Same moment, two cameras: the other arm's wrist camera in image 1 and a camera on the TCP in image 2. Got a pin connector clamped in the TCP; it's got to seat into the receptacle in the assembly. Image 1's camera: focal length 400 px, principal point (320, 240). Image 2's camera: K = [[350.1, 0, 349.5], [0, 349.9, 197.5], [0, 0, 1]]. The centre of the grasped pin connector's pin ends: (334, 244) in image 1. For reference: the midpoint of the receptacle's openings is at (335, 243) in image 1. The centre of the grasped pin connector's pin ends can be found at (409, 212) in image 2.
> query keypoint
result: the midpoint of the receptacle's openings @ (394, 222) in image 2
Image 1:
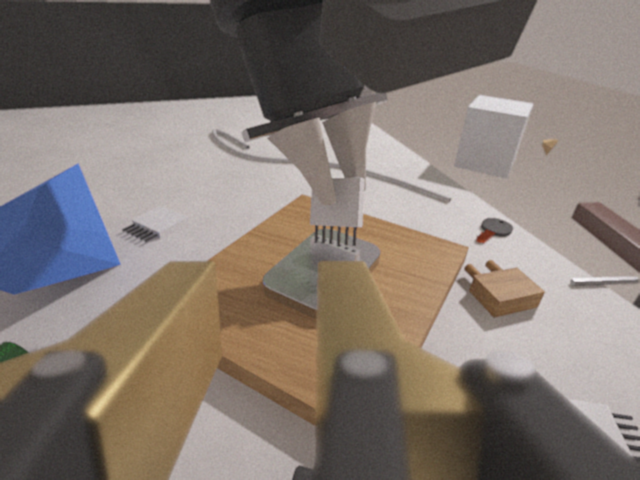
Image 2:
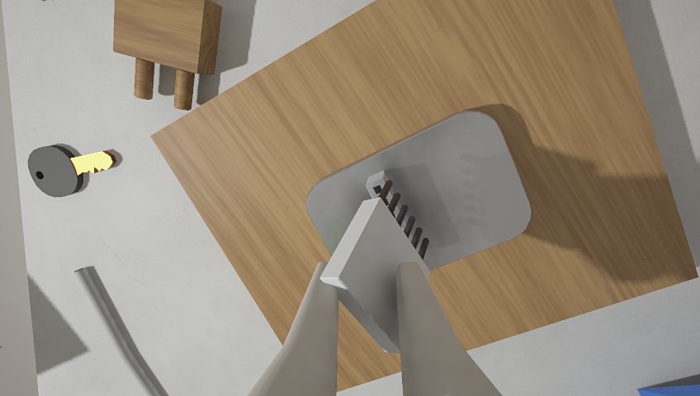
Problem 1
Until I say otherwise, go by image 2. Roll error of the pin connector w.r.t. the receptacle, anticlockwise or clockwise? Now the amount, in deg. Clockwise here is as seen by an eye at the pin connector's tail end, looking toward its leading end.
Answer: 0°
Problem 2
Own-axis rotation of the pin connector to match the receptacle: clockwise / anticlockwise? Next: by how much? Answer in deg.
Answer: 0°
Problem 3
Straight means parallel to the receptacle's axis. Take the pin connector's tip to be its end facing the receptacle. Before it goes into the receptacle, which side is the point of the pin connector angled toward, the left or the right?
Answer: It's angled toward the right.
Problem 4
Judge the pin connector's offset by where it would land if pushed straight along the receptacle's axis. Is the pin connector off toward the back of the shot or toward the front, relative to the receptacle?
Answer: Toward the front
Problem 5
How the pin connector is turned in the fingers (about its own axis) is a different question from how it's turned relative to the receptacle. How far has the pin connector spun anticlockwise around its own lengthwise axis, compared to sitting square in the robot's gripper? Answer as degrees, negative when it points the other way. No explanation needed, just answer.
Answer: 35
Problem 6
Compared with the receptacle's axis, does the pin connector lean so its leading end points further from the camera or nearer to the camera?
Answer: nearer
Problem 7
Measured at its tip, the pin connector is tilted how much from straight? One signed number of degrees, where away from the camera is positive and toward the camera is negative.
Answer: -26°
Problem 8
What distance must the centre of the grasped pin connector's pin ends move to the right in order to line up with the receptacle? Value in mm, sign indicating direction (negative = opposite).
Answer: -4.8
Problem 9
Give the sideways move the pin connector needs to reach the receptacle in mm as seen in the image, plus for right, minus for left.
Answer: -4.8 mm
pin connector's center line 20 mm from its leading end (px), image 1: (336, 210)
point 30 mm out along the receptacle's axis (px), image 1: (338, 200)
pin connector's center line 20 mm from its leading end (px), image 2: (388, 260)
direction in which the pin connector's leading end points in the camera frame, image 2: [0.40, -0.66, 0.64]
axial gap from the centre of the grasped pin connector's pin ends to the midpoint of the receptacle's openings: 4.4 mm
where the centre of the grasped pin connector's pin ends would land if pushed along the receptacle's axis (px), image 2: (408, 207)
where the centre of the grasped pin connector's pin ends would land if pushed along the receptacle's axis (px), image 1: (334, 250)
